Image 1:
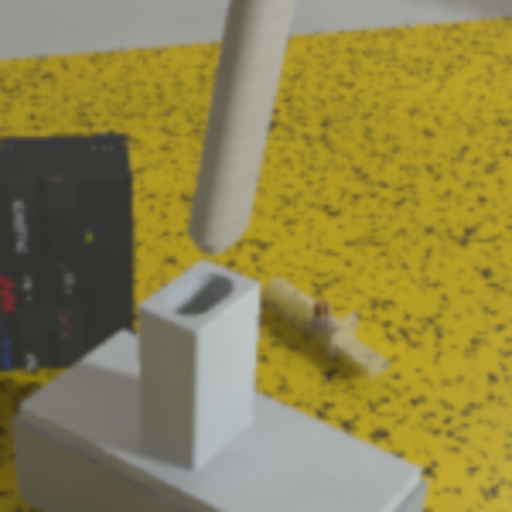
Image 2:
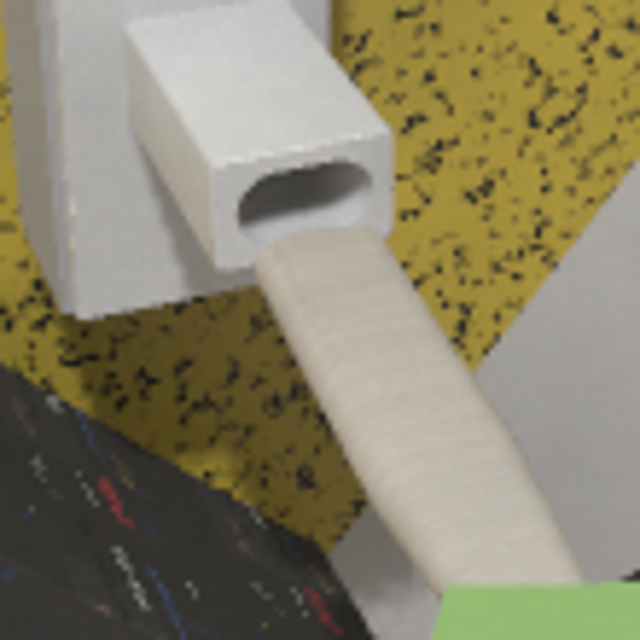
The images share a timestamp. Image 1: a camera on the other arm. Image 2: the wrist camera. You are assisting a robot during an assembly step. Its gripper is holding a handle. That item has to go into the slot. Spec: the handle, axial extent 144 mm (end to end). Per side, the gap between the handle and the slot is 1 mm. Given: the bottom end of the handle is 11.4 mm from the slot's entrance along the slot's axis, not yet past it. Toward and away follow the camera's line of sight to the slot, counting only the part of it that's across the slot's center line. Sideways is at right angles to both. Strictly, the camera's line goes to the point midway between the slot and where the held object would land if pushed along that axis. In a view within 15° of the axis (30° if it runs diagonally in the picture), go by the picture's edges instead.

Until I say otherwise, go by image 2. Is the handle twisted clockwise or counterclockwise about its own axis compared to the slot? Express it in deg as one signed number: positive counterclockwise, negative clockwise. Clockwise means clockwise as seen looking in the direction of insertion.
1

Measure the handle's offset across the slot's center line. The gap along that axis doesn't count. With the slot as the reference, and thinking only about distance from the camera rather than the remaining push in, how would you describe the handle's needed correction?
Further from the camera

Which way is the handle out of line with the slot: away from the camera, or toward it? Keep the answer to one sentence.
It is out of line toward the camera.

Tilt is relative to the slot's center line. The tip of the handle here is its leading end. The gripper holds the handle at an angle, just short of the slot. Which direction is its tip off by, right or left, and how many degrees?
Right, 2 degrees

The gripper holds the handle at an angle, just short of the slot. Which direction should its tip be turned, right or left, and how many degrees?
Left, 2 degrees

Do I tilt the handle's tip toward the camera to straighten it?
Yes.

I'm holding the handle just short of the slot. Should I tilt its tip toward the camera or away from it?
Toward the camera.

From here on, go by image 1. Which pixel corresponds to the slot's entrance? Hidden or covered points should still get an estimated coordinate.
[200, 294]

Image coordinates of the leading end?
[214, 245]

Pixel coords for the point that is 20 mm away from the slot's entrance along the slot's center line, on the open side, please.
[202, 214]

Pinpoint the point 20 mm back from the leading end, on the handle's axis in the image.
[231, 161]

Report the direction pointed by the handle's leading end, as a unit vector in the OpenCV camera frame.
[-0.16, 0.79, 0.59]

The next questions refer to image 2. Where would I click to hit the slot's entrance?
[305, 202]

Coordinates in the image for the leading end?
[313, 247]

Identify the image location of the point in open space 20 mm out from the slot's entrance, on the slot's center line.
[364, 287]

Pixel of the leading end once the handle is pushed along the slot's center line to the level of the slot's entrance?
[280, 200]

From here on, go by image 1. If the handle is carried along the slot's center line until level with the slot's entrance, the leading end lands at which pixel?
[213, 289]
